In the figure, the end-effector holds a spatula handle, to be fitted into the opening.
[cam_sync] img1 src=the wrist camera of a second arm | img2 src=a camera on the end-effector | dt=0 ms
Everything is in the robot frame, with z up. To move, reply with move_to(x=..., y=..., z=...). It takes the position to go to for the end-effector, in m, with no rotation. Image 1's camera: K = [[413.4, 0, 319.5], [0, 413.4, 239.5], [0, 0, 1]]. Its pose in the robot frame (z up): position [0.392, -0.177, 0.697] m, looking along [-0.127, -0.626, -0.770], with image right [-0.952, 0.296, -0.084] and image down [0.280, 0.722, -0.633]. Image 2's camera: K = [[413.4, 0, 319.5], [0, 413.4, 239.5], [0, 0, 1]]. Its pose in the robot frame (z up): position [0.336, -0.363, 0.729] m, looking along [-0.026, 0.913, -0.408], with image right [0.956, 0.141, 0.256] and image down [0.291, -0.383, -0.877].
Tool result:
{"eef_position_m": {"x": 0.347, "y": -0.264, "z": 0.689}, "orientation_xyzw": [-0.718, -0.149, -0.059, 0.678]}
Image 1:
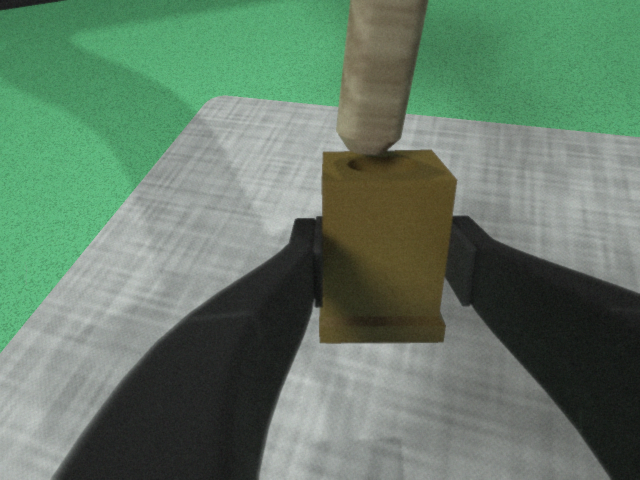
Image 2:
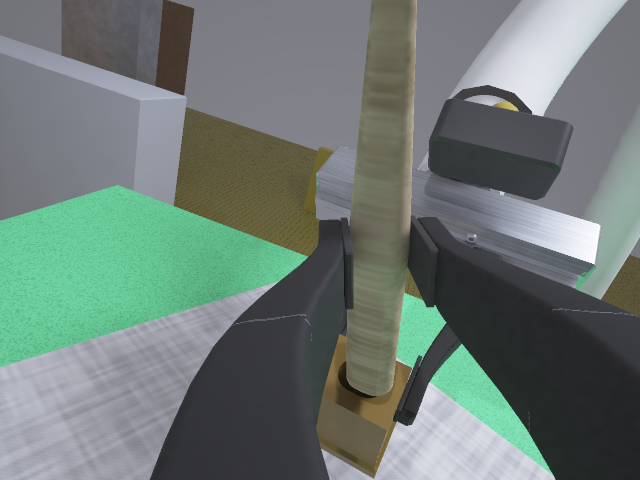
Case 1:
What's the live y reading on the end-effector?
-0.264 m
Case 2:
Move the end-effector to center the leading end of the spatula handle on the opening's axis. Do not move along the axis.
move_to(x=0.344, y=-0.260, z=0.690)
